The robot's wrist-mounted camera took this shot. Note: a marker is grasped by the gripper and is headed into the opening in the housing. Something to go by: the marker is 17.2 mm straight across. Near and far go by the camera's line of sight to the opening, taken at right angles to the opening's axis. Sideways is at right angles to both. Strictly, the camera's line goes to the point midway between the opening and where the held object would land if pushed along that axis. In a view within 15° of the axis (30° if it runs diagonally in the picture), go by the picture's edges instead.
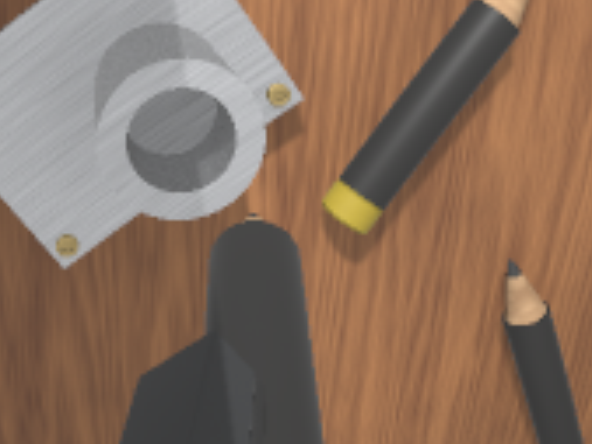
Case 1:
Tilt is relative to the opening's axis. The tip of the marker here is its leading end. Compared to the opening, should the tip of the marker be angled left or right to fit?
Left.
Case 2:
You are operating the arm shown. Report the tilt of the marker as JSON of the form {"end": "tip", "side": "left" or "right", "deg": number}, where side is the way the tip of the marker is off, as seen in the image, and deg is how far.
{"end": "tip", "side": "right", "deg": 10}
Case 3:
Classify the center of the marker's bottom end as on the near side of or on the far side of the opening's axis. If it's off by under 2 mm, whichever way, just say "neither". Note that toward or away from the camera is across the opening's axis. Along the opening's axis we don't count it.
far side
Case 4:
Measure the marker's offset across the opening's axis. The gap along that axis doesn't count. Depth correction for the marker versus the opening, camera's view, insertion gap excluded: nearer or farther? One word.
nearer
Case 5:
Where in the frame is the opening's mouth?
(181, 141)
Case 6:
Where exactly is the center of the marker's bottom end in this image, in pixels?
(253, 217)
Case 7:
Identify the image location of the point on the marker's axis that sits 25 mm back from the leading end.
(255, 270)
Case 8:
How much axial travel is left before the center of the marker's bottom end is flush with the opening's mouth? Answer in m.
Can't tell exactly at this size: probably 0.0000 to 0.0180 m. A closer look would settle it.
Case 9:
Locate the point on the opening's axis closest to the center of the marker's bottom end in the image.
(185, 150)
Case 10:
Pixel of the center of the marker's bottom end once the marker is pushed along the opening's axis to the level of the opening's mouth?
(247, 205)
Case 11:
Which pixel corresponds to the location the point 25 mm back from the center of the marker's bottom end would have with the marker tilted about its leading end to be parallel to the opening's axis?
(275, 260)
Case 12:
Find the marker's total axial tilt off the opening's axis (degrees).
10
